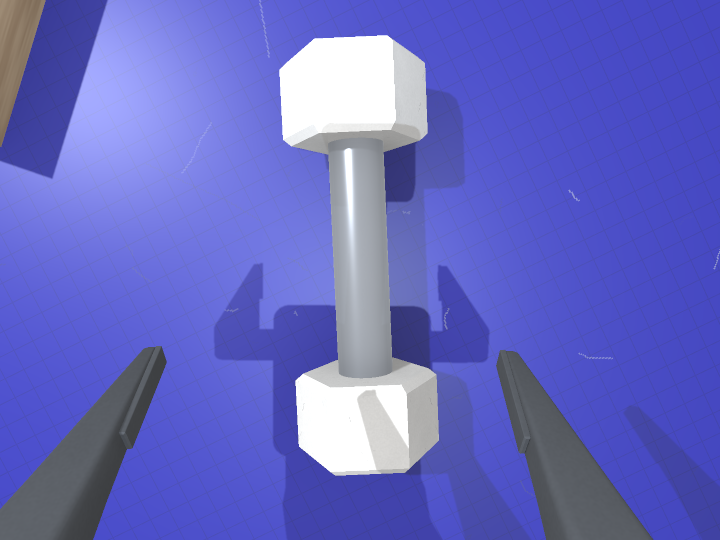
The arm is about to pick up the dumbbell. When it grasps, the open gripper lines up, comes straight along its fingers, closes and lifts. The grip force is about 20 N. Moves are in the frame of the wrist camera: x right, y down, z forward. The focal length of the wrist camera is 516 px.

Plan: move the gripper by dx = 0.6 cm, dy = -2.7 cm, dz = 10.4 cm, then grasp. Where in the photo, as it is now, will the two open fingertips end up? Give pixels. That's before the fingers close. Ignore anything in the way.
[267, 254] and [449, 256]

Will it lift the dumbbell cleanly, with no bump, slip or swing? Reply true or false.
true

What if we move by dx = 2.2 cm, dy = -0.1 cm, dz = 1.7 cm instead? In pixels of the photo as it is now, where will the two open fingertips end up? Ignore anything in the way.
[266, 340] and [559, 344]
